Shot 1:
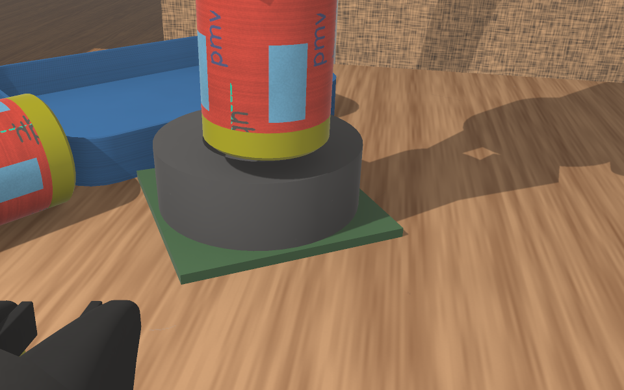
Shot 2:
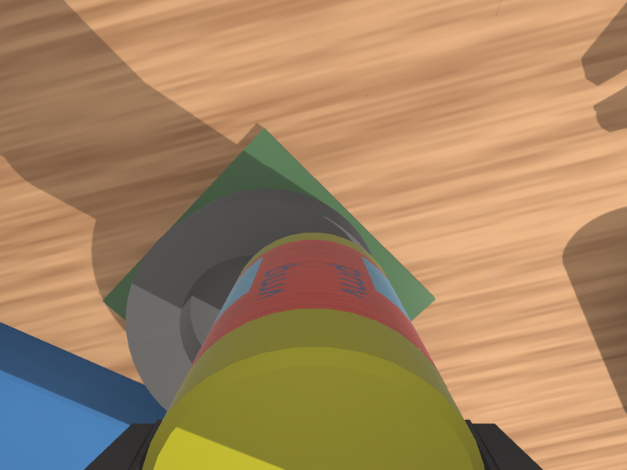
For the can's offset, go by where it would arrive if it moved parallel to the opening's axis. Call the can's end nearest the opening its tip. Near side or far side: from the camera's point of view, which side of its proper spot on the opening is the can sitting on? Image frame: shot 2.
Near side
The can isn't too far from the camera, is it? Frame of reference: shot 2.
No, it isn't.
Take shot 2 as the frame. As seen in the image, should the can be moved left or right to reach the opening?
Left
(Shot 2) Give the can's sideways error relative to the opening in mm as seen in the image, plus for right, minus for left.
+19.5 mm
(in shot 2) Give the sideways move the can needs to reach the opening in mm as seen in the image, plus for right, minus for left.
-19.5 mm
